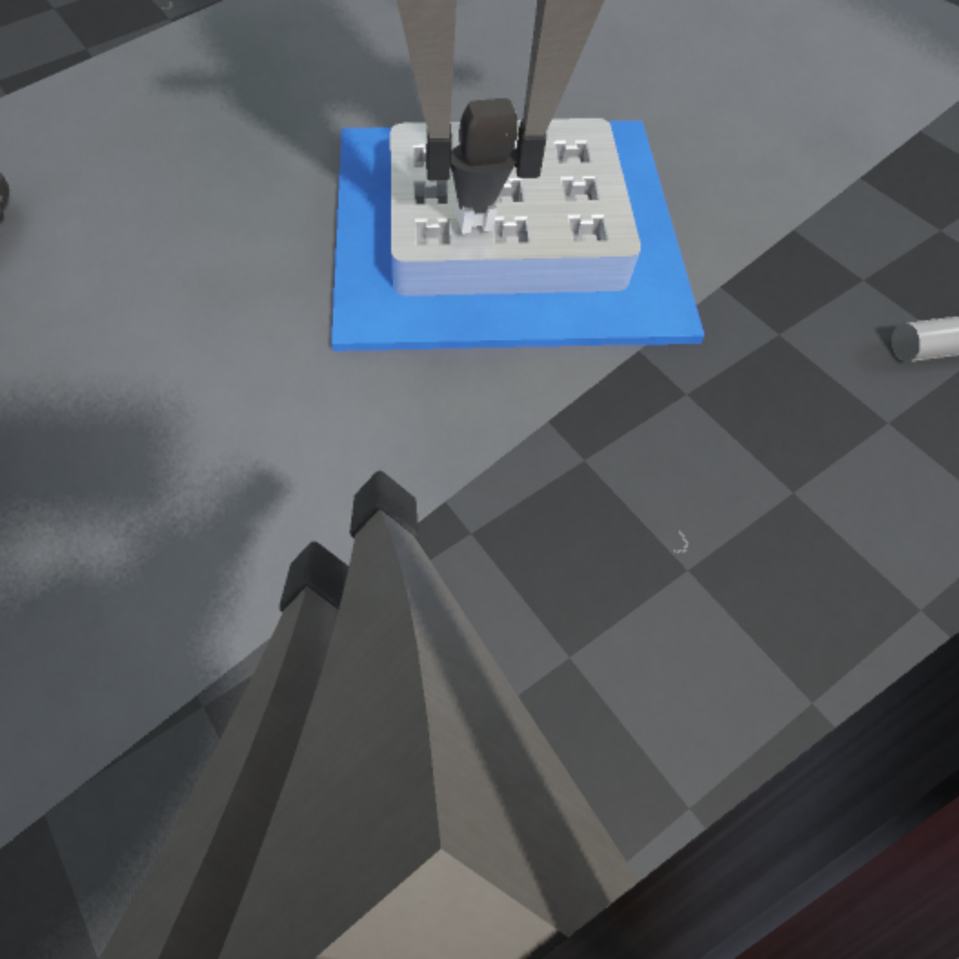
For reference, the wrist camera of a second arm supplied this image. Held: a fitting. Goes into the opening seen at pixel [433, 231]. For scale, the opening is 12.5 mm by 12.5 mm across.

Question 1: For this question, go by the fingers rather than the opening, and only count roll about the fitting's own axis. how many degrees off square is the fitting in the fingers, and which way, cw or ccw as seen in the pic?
11° ccw

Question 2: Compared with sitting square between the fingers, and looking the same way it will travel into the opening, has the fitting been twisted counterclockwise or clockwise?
counterclockwise

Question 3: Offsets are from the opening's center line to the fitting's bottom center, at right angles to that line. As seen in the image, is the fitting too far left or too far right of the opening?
Too far right

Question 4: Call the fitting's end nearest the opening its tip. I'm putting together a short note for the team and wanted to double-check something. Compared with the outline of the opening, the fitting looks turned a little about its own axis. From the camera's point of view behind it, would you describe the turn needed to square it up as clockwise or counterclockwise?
Clockwise

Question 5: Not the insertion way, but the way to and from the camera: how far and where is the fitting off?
2.8 mm too far from the camera

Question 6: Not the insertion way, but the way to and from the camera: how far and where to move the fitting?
2.8 mm closer to the camera

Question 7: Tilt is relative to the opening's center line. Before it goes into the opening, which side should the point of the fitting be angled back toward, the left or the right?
It should be angled back toward the right.

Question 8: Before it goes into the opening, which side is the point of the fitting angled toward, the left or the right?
It's angled toward the left.

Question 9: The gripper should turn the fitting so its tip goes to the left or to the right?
So the tip goes to the right.
